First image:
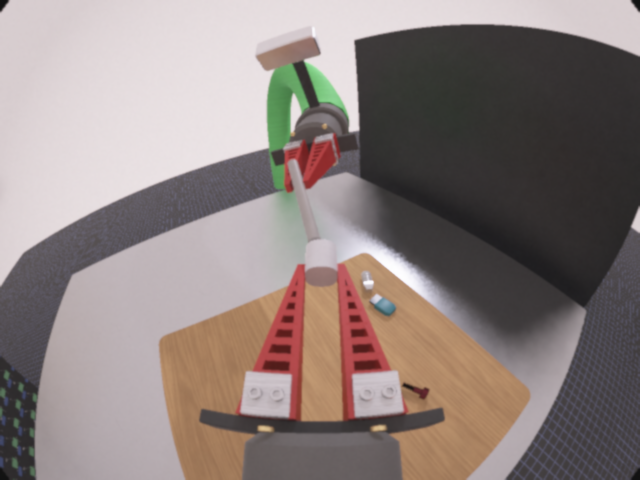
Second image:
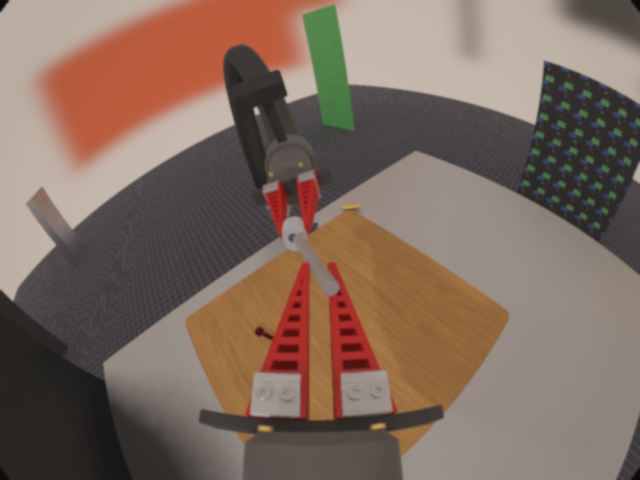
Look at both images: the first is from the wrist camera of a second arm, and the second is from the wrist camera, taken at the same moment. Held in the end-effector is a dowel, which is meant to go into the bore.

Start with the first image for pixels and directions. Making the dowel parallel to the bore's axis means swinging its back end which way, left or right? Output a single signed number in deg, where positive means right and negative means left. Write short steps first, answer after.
Tip at (314, 241)
50 mm back along its center line: (298, 185)
If it were straight, that would be at (315, 189)
The difference has a component of 16.5 px left
At about 1.36 px/mm, that's 16.5 / 1.36 = 12.1 mm
Its back end leans asin(12.1 / 50) = 14° that way, so its tip points right
Answer: 14
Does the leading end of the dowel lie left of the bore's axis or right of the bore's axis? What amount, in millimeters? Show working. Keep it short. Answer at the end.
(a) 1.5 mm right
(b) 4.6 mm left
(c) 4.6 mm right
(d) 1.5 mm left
Tip at (314, 241), bore at (322, 249)
Gap along the axis ≈ 5.6 mm
Pushed straight in, it lands at (314, 248)
Its miss has a component of 7.7 px left
Scale that way ≈ 1.69 px/mm
Offset = 7.7 / 1.69 = 4.6 mm
Answer: b
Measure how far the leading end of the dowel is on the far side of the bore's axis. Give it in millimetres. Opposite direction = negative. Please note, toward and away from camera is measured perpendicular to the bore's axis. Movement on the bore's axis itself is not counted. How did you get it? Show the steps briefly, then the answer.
The first image: tip at (314, 241), bore at (322, 249)
The second image: tip at (298, 238), bore at (293, 238)
Let g be the gap along the axis, d the offset away from the first image's camera, and s the offset to the right in the first image
s ≈ -4.6 mm
In the first image it looks 5.1 mm out along the axis: 0.8 g - 0.6 d - 0.01 s = 5.1
In the second image it looks 0.3 mm out along the axis: 0.47 g + 0.82 d + 0.32 s = 0.3
Solving: g = 5.6 mm, d = -1.0 mm
Answer: -1.0
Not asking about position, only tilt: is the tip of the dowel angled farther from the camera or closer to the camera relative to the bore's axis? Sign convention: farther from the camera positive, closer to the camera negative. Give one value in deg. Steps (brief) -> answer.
Tip at (314, 241)
50 mm back along its center line: (298, 185)
If it were straight, that would be at (315, 189)
The difference has a component of 5.1 px closer to the camera
At about 1.06 px/mm, that's 5.1 / 1.06 = 4.8 mm
Its back end leans asin(4.8 / 50) = 6° that way, so its tip points farther from the camera
Answer: 6
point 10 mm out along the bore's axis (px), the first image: (322, 236)
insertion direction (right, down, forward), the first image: [0.00, 0.77, -0.64]
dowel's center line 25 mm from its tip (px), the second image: (305, 250)
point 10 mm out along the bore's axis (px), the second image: (292, 244)
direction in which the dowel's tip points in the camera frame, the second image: [-0.28, -0.31, 0.91]
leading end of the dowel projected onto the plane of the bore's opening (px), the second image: (298, 235)
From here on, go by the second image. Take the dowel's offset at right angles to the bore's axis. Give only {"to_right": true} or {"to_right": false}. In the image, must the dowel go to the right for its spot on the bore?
{"to_right": false}
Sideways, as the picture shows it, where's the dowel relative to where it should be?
Too far right
